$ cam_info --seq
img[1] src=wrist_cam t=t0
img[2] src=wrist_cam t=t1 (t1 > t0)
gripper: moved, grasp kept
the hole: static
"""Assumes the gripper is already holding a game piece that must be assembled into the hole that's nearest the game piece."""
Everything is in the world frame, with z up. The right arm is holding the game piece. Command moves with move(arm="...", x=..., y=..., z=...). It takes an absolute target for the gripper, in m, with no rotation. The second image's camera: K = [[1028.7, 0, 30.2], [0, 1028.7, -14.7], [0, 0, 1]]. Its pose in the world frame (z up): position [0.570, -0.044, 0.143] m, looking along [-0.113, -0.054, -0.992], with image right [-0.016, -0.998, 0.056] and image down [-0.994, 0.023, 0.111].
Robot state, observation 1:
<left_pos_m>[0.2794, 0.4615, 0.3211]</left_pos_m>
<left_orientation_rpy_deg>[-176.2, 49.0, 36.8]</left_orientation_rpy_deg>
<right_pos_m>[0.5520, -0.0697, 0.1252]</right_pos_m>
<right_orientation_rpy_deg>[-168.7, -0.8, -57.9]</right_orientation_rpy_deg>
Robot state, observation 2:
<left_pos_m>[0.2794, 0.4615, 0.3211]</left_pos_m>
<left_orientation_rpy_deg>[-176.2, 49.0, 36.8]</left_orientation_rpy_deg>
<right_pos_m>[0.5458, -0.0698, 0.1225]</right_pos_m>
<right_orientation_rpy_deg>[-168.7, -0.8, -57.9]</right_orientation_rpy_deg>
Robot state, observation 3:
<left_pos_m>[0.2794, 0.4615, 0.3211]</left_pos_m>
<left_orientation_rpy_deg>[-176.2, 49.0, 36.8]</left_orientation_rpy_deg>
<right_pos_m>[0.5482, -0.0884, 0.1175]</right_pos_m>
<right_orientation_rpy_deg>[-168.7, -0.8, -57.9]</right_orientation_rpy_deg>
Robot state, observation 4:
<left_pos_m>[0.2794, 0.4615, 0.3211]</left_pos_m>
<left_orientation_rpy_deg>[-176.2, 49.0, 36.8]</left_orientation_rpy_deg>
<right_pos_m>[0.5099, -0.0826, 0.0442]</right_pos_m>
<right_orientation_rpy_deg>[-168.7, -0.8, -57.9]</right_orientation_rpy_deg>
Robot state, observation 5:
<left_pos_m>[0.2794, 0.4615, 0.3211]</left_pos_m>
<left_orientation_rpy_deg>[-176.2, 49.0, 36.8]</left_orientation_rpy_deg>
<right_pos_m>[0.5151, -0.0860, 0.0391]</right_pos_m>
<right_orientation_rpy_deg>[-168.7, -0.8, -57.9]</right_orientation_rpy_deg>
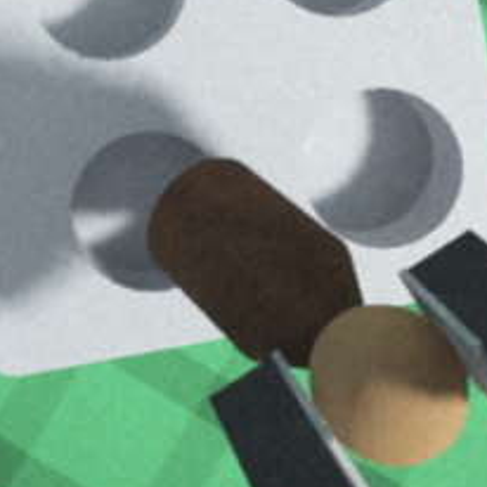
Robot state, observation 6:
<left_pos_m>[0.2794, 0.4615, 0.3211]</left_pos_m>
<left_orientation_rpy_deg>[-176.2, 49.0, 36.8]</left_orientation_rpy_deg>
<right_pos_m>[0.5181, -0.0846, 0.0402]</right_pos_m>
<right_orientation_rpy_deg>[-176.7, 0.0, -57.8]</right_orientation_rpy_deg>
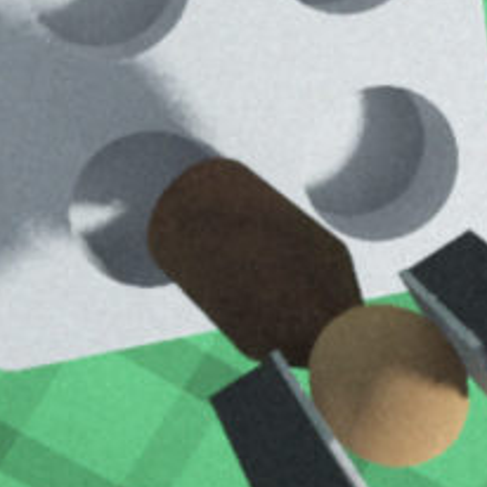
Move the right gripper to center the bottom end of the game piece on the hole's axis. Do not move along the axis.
move(arm="right", x=0.5177, y=-0.0785, z=0.0402)
